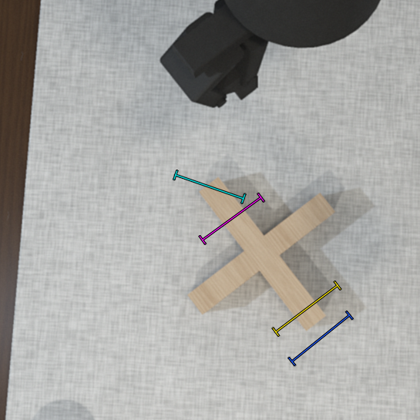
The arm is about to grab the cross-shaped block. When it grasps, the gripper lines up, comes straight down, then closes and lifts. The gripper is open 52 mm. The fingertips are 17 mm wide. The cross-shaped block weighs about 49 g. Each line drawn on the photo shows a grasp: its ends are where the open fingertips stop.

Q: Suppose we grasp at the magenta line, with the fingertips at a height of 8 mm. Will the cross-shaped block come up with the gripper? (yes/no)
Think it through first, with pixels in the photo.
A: Open fingertips: [202, 239] and [260, 197]
Way in: clear.
The fingers overlap it by 14 mm from their tips.
Width at the pads: 17 mm
Once gripped, the pads press on it head-on.
Weight: about 49 g
Center of mass: [261, 253], 33 mm horizontally from the middle of where it's gripped
The pads can hold that.
Answer: yes
